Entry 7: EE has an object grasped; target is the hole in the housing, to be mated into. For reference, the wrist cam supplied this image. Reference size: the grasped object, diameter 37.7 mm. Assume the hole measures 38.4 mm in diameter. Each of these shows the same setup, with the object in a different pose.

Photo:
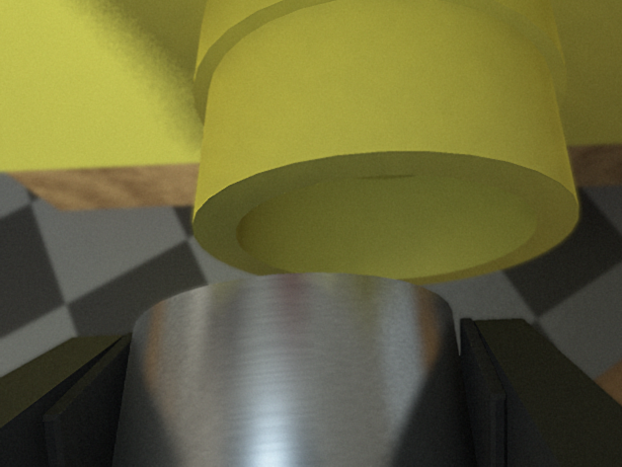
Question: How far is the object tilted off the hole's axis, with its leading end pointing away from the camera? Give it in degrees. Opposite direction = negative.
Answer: 6

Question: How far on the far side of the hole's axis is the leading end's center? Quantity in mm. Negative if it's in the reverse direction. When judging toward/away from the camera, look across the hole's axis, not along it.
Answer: 1.7
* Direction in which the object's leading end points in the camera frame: [-0.10, -0.83, 0.54]

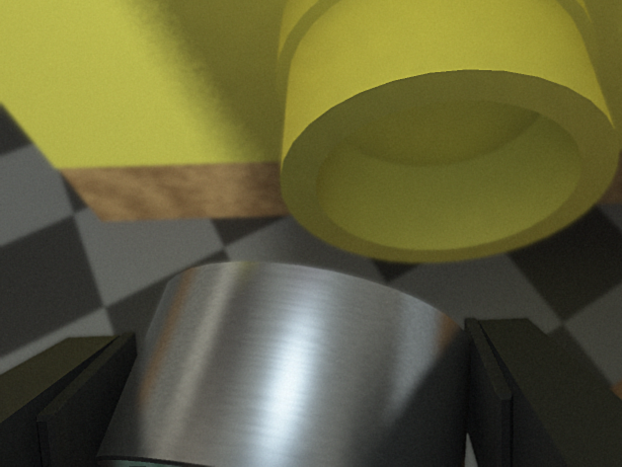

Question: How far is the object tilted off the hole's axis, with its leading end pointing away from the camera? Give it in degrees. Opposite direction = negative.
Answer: 0

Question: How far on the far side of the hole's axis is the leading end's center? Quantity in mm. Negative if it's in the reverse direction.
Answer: -1.0
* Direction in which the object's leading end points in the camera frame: [0.14, -0.80, 0.58]

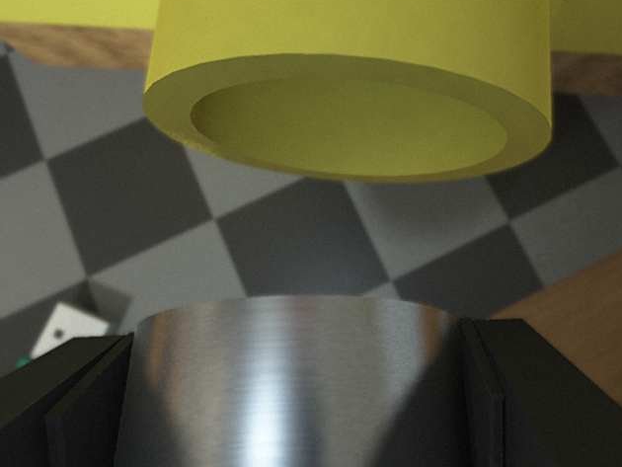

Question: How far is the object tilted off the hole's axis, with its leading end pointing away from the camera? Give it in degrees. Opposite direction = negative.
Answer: 13

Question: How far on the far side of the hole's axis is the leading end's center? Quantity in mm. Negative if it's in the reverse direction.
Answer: 4.4
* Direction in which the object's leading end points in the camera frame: [-0.04, -0.89, 0.45]
